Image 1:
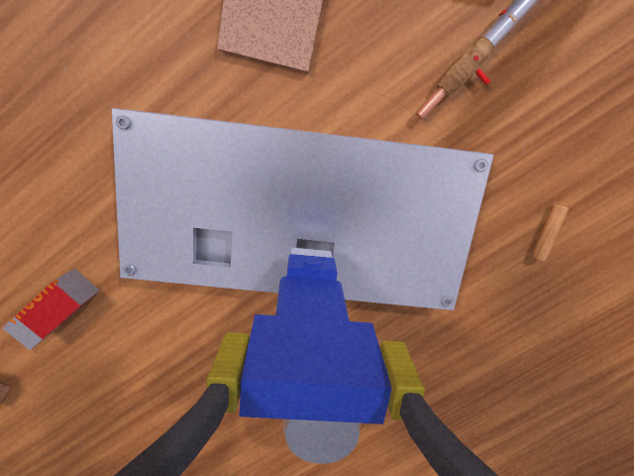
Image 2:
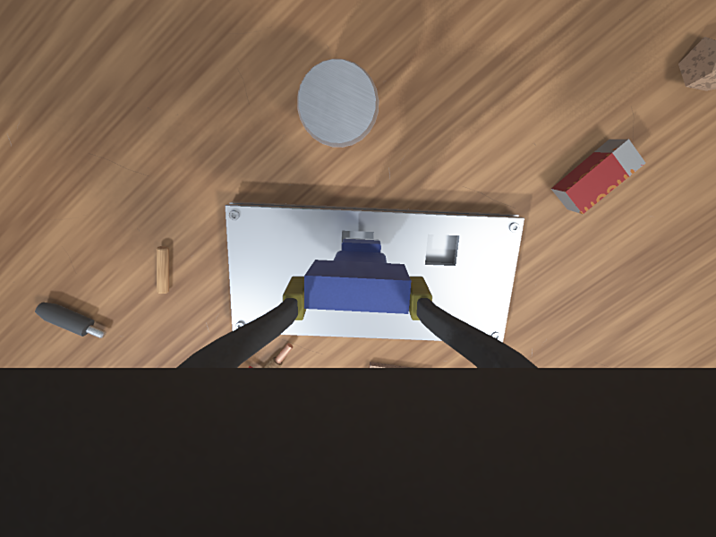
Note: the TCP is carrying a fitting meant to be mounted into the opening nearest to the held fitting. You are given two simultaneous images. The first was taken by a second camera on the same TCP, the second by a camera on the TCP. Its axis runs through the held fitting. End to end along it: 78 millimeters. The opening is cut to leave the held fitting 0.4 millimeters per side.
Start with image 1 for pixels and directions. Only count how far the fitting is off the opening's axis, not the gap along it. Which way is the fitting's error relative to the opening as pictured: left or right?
Left
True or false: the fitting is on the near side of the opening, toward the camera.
True
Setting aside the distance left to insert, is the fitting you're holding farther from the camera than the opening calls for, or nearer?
Nearer
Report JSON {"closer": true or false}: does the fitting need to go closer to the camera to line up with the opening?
{"closer": false}
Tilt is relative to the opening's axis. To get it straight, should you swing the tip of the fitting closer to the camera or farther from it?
farther
